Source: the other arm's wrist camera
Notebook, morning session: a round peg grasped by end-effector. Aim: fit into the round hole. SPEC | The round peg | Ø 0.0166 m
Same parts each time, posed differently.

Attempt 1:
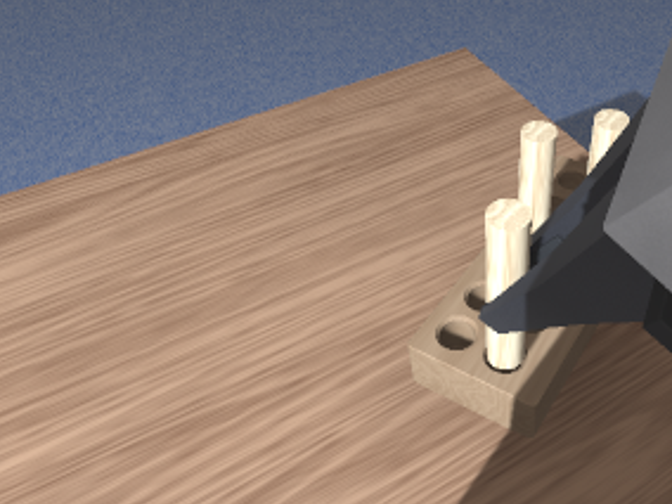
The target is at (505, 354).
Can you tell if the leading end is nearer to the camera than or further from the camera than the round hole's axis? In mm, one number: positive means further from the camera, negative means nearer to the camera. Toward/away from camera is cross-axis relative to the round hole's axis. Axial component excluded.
0.0
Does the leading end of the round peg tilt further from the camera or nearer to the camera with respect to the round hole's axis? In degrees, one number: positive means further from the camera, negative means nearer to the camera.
0.0
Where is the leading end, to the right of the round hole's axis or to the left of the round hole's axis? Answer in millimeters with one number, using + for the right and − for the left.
0.0

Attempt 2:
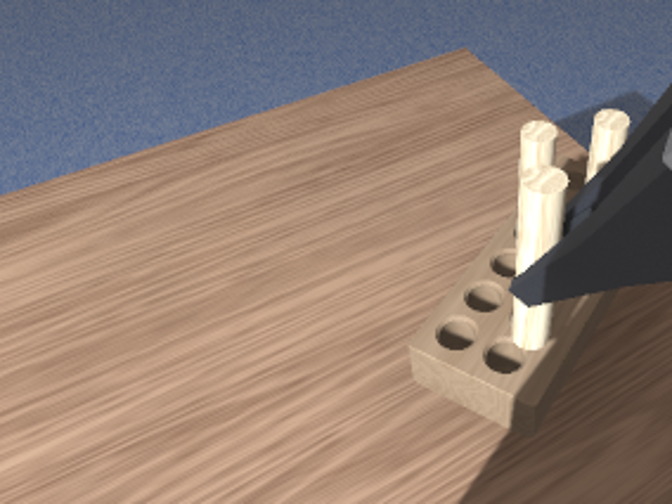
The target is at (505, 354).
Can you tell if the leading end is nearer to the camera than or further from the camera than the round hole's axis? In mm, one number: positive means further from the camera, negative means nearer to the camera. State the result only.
3.5
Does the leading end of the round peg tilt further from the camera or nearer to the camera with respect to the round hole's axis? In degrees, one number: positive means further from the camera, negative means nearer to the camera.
-2.7
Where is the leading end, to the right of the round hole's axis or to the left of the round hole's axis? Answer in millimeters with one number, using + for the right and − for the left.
10.7

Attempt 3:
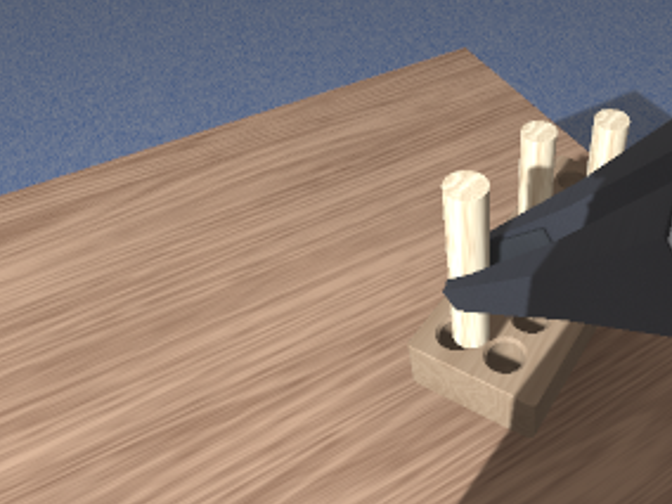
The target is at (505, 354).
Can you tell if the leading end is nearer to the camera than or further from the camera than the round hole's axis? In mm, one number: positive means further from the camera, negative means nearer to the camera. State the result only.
5.9
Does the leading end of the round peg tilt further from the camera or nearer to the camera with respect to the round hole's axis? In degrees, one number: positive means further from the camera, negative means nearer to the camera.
0.0
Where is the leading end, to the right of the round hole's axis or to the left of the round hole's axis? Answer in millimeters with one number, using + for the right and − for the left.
-15.1

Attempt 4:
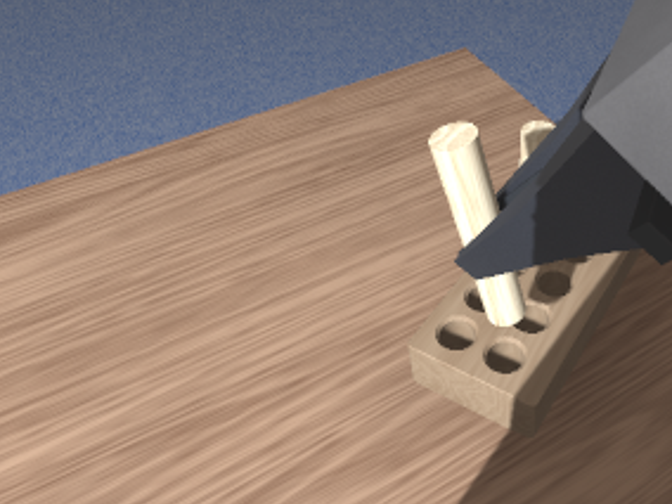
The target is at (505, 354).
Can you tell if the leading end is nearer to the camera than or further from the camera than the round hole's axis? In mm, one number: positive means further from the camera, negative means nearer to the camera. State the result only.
0.0
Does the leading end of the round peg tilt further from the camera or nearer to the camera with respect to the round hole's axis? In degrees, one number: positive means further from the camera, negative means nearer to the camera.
-3.7
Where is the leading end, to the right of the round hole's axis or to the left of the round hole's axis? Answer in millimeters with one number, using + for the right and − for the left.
0.0

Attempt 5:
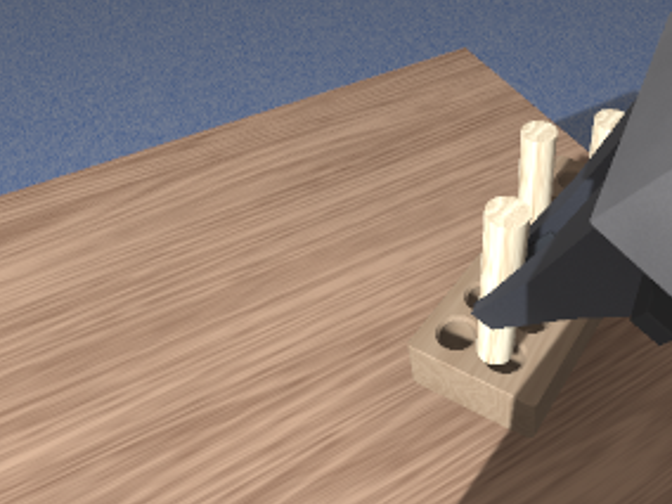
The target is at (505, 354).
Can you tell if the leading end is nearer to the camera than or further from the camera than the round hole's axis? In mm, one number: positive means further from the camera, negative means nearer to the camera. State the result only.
2.5
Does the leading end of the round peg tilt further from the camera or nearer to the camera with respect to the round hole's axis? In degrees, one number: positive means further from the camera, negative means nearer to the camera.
0.9
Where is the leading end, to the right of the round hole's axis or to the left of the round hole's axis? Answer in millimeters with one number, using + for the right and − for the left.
-4.6

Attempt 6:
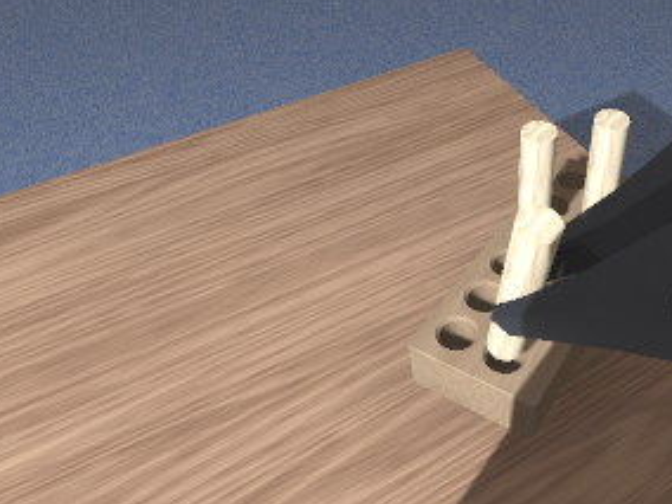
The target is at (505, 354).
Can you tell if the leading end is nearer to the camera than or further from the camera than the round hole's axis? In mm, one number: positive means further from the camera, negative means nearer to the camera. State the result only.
0.1
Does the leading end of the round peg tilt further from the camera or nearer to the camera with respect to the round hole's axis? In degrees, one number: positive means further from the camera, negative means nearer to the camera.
7.8
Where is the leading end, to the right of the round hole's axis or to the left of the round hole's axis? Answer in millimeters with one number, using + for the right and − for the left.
-0.1

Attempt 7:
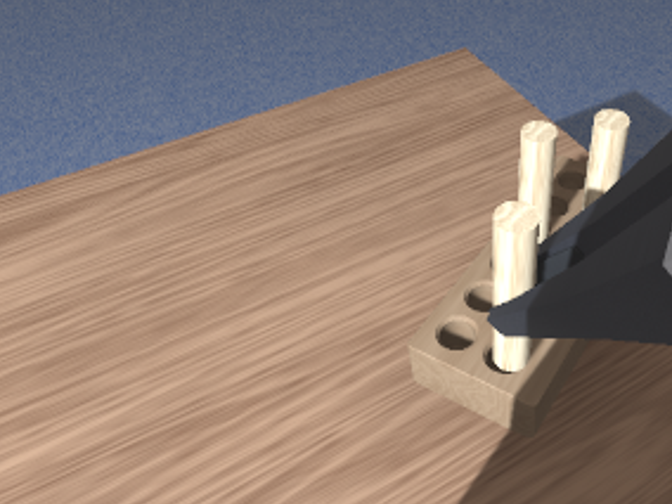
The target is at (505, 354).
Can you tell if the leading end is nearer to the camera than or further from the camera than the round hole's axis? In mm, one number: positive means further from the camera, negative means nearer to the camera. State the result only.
-0.8
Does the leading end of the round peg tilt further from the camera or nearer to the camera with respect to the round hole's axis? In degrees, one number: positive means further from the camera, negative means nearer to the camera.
0.0
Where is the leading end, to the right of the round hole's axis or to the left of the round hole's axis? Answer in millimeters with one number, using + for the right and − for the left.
2.7

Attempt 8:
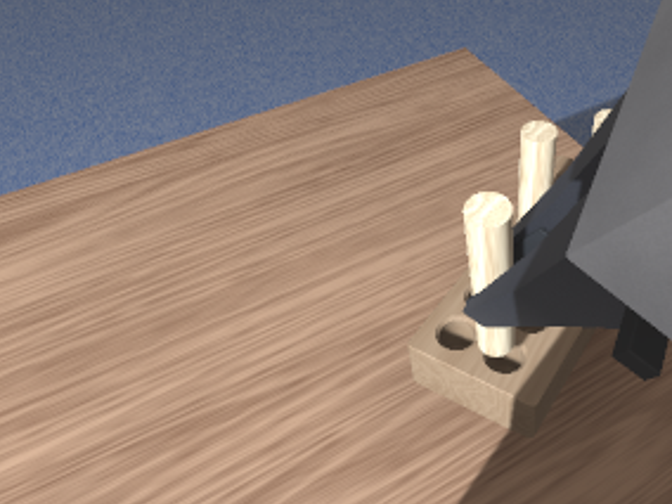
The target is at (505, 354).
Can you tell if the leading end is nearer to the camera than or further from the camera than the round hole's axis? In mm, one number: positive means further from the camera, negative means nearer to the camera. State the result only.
1.2
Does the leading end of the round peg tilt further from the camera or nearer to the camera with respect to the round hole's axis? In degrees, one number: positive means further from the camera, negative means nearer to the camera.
5.4
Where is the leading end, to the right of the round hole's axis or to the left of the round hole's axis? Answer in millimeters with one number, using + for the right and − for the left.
-4.1
